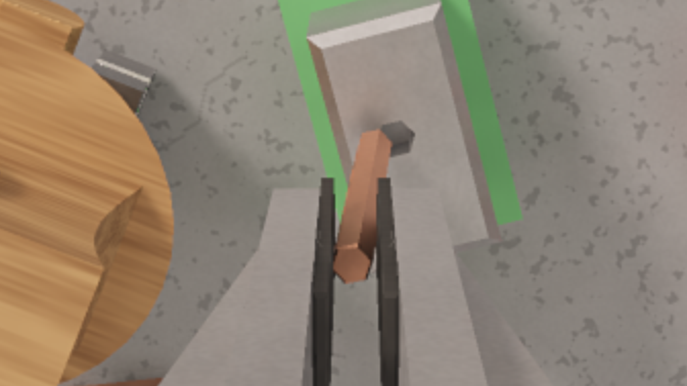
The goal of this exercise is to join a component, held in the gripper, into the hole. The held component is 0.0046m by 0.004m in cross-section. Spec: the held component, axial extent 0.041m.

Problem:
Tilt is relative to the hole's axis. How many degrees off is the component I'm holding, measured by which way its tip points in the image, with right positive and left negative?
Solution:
4°

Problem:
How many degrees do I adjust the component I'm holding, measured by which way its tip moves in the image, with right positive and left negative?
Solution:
-4°

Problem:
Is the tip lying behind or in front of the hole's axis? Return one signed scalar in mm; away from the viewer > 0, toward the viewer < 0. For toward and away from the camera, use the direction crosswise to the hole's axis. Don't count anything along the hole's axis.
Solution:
-0.4

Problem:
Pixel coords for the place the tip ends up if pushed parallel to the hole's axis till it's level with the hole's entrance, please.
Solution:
[374, 137]

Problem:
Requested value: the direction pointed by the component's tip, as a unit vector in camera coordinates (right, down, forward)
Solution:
[0.07, -0.22, 0.97]

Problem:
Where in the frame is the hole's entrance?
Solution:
[396, 138]

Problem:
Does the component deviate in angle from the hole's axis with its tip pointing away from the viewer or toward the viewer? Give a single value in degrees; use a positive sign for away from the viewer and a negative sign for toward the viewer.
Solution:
-1

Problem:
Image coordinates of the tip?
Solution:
[374, 145]

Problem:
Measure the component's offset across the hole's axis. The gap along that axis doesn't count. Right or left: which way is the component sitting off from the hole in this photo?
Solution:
left

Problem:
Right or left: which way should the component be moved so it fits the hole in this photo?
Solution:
right

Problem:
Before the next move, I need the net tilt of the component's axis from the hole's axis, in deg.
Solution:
4°
